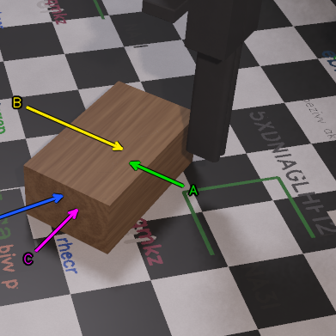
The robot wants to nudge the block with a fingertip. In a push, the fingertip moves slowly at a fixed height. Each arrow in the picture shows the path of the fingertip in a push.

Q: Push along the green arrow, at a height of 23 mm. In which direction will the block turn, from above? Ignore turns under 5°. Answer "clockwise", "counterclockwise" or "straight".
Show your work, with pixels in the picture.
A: The push goes from (182, 185) to (131, 163).
In the picture, it goes mostly left.
The center of mass is at (113, 163). Projected to the push's height, it's at (113, 155).
The push's line passes through the center of mass.
Pushing left, through the center of mass, slides it with almost no turn.
Answer: straight
